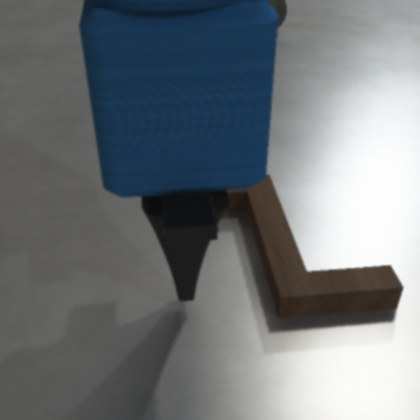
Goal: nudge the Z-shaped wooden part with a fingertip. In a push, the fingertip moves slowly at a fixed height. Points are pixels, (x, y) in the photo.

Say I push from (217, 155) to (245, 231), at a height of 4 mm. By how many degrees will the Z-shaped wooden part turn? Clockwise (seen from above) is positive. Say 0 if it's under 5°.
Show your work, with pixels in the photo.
In the photo, it goes mostly down.
The center of mass is at (273, 237).
The push's line passes left of the center of mass.
Pushing down, left of the center of mass, turns it counterclockwise.
Answer: -8
